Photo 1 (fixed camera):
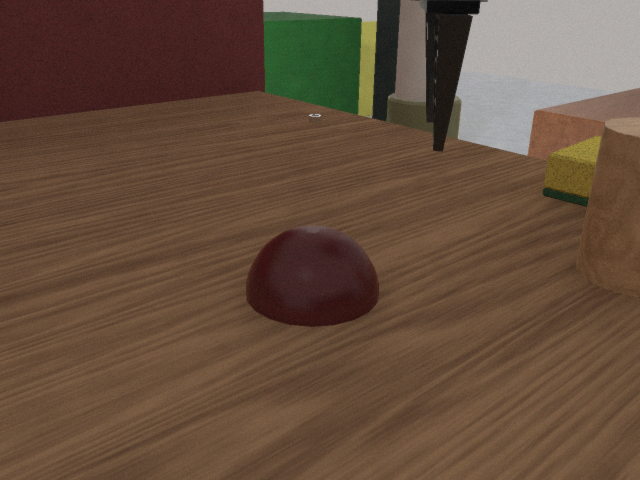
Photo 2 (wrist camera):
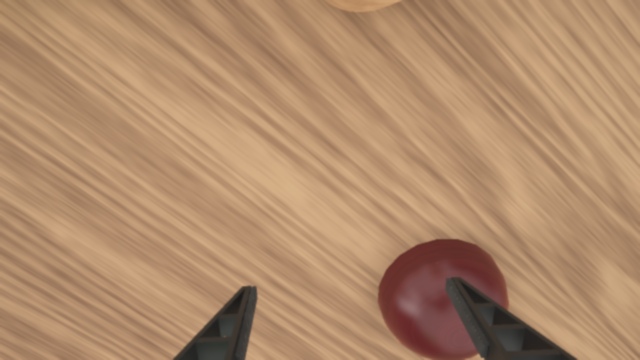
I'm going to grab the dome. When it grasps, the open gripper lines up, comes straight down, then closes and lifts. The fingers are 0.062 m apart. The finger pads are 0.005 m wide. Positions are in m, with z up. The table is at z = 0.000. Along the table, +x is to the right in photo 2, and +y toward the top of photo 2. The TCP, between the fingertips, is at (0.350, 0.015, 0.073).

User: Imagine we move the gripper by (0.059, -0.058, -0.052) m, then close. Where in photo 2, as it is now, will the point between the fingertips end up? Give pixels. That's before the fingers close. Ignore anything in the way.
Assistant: (453, 319)

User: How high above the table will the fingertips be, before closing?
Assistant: 0.021 m

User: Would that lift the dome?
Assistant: No.

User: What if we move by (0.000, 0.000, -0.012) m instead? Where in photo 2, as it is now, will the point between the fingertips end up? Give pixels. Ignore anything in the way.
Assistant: (348, 267)

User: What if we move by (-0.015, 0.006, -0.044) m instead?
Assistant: (306, 212)
